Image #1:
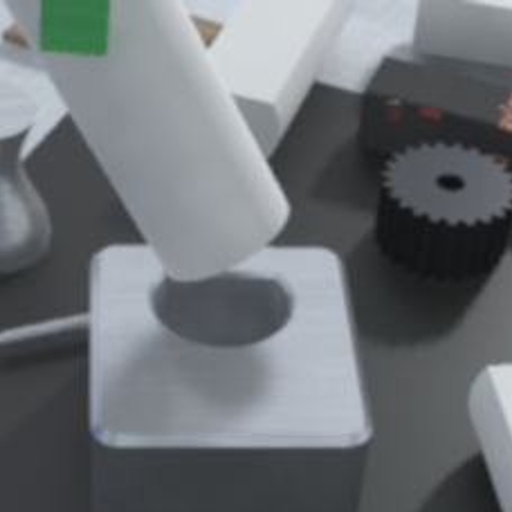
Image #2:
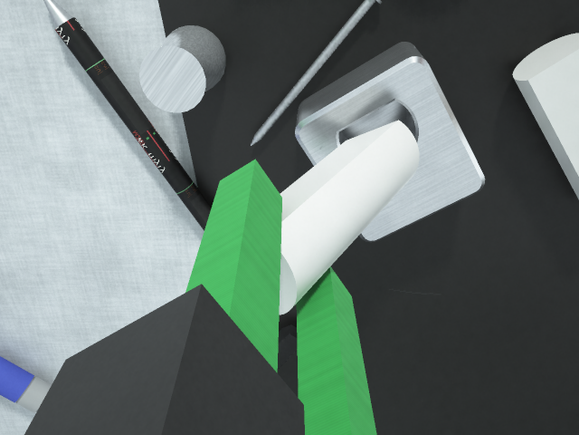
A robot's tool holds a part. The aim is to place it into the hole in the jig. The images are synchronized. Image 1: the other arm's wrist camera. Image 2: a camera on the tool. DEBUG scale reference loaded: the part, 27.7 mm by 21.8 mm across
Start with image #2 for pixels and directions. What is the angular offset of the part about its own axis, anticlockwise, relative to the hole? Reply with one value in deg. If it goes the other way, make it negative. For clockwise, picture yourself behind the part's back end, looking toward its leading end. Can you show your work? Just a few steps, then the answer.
Across its leading end, its midline runs from (367, 122) to (394, 178)
Matched to the hole, that would run from (367, 122) to (394, 178)
So it's rolled about 0°
Answer: 0
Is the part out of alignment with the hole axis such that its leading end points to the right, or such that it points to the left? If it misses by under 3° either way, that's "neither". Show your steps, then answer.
Leading end at (381, 151)
50 mm back along its center line: (302, 223)
If it were straight, that would be at (399, 221)
The difference has a component of 95.9 px to the left
At about 3.69 px/mm, that's 95.9 / 3.69 = 26.0 mm
Its back end leans asin(26.0 / 50) = 31° that way, so its leading end points to the right
Answer: right
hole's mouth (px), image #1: (222, 298)
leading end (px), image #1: (225, 237)
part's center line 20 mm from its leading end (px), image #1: (177, 152)
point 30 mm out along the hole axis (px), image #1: (229, 175)
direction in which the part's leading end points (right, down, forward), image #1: [0.43, 0.70, 0.57]
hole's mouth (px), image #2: (377, 135)
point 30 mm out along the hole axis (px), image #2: (385, 167)
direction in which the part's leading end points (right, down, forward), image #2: [0.56, -0.49, 0.67]
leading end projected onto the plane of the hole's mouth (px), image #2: (377, 135)
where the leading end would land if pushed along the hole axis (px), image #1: (222, 298)
